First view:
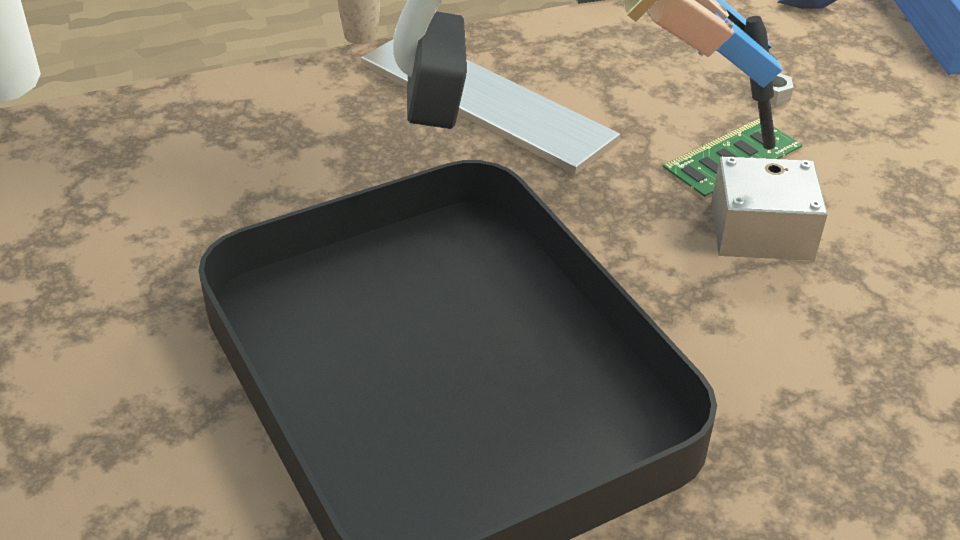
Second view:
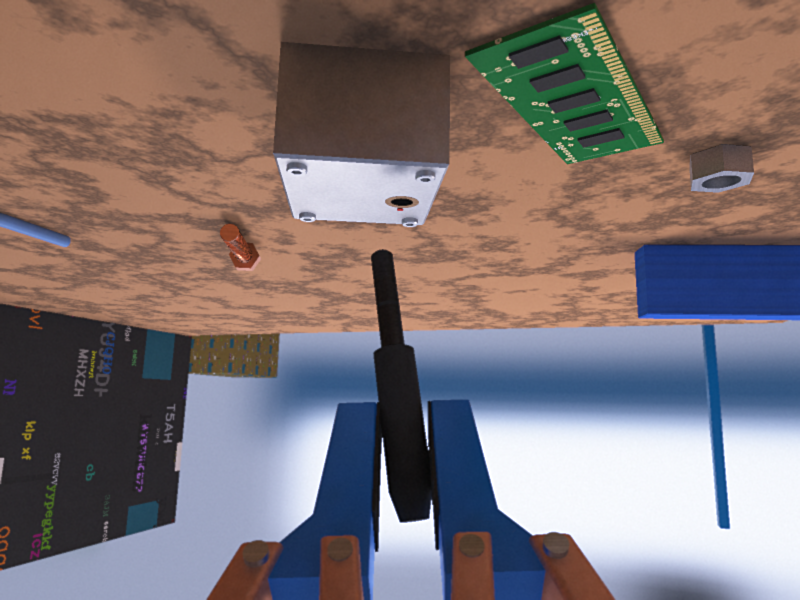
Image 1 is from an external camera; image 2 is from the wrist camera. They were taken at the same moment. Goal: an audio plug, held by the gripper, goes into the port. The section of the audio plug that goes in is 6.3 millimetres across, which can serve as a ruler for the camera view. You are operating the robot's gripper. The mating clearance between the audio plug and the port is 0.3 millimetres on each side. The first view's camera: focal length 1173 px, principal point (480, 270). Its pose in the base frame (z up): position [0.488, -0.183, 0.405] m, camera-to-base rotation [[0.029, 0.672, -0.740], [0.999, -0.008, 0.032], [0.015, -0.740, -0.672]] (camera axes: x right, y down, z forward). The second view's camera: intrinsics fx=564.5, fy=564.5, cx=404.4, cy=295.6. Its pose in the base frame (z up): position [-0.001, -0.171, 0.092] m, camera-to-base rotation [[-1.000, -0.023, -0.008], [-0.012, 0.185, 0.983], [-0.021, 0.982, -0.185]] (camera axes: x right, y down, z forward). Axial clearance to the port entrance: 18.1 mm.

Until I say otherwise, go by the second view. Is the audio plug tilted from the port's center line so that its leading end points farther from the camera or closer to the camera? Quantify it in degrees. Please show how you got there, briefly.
If it were straight, the audio plug would be seen about 75° from end-on
It's seen about 60° from end-on
Its back end leans 75 - 60 = 15° closer to the camera, so its leading end points farther from the camera
Final answer: Farther, 15°
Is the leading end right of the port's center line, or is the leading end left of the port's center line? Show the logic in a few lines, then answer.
Leading end at (381, 253), port at (401, 202)
Gap along the axis ≈ 18.1 mm
Pushed straight in, it lands at (383, 193)
Its miss has a component of 19.0 px left
Scale that way ≈ 3.36 px/mm
Offset = 19.0 / 3.36 = 5.7 mm
Final answer: Left
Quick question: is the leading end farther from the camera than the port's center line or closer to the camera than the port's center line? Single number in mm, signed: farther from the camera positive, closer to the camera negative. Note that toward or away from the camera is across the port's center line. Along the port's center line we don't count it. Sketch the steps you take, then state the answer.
The second view: leading end at (381, 253), port at (401, 202)
The first view: leading end at (769, 147), port at (774, 169)
Let g be the gap along the axis, d the offset away from the second view's camera, and s the offset to the right in the second view
s ≈ -5.6 mm
In the second view it looks 14.5 mm out along the axis: 0.94 g + 0.34 d + 0.01 s = 14.5
In the first view it looks -4.8 mm across the axis (right is positive): 0.95 d - 0.32 s = -4.8
Solving: g = 18.0 mm, d = -6.9 mm
Final answer: -6.9
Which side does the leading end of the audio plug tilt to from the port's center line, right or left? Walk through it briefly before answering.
Leading end at (381, 253)
50 mm back along its center line: (403, 427)
If it were straight, that would be at (376, 432)
The difference has a component of 26.5 px right
At about 3.87 px/mm, that's 26.5 / 3.87 = 6.8 mm
Its back end leans asin(6.8 / 50) = 8° that way, so its leading end points left
Final answer: Left
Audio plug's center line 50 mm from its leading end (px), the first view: (758, 59)
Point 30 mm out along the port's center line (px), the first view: (785, 122)
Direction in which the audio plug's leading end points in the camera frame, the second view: [-0.12, -0.90, 0.43]
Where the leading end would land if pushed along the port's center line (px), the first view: (763, 175)
